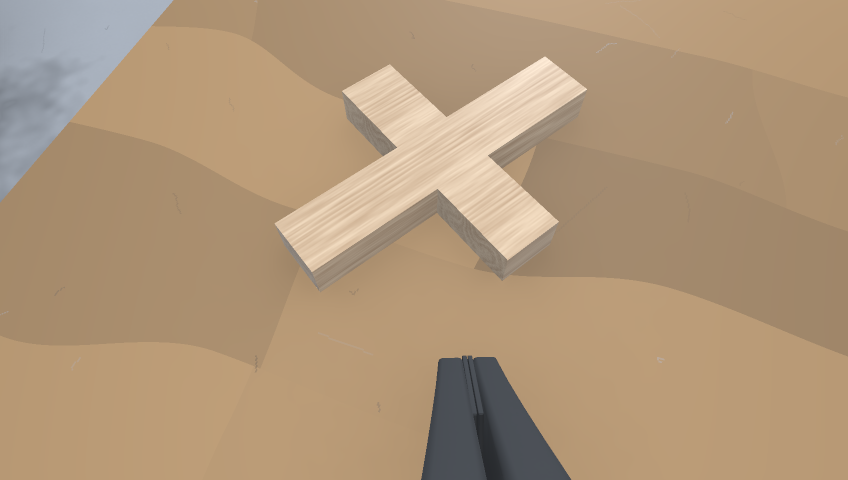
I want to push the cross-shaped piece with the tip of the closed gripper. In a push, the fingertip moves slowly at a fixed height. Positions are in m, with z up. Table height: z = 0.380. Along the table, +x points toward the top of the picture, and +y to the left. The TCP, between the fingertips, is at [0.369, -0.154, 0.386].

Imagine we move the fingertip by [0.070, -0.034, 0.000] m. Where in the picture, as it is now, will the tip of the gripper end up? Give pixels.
[573, 146]

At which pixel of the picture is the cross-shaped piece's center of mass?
[441, 164]

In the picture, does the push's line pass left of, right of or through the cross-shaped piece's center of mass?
Right of it

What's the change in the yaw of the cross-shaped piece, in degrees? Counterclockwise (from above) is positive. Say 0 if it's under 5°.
51
